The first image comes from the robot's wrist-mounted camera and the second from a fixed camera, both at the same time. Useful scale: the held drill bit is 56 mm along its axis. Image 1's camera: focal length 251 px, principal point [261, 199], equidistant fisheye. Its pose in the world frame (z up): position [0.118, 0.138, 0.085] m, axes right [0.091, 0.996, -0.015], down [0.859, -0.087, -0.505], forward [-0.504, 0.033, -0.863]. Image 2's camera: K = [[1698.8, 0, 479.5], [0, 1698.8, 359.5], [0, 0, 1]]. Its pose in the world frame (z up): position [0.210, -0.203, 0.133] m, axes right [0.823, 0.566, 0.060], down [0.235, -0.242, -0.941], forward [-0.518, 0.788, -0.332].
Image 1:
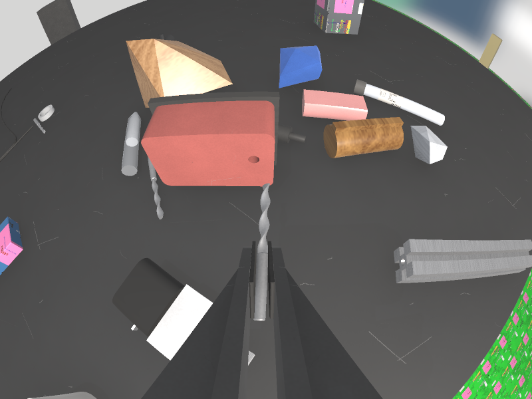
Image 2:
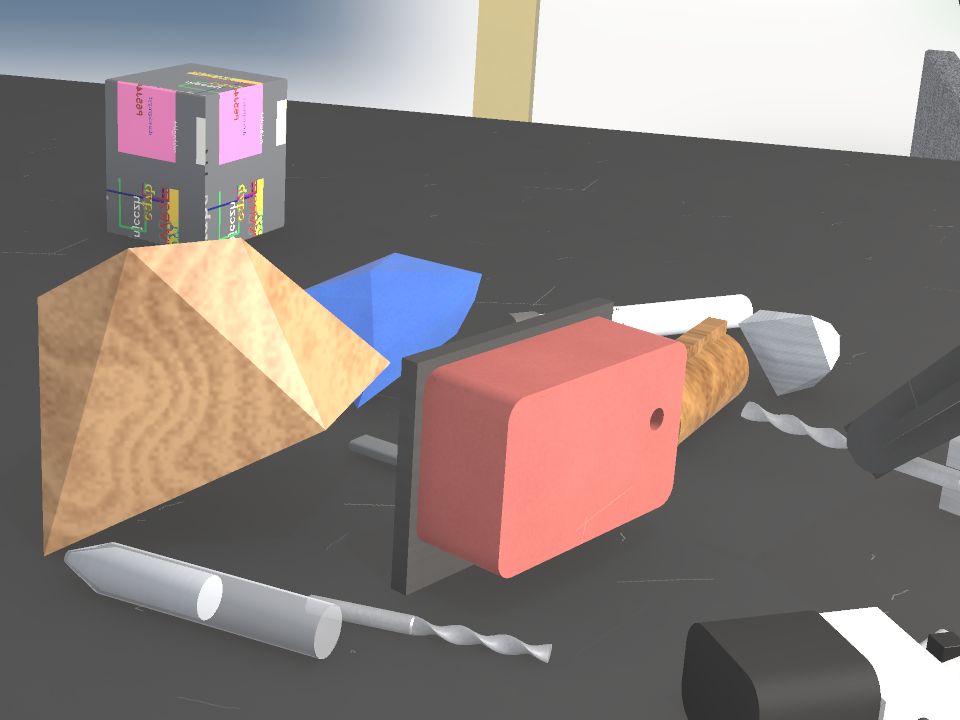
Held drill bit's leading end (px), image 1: [266, 185]
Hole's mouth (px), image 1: [253, 159]
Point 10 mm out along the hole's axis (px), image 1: [252, 175]
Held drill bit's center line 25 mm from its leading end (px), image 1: [263, 238]
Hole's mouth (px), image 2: [656, 419]
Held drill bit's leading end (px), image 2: [745, 409]
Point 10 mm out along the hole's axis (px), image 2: [691, 431]
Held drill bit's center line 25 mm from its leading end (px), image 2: [837, 440]
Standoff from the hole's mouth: 20.1 mm
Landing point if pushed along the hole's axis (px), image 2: [675, 385]
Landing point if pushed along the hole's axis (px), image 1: [266, 150]
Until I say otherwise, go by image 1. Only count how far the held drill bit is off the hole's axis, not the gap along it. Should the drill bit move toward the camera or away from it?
away
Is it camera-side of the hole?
Yes.
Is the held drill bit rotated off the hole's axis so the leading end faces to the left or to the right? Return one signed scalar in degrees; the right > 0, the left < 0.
1
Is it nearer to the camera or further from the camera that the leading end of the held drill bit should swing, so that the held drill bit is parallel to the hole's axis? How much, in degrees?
0 degrees
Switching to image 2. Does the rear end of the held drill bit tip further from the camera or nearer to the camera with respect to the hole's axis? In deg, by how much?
Nearer, 1 degree
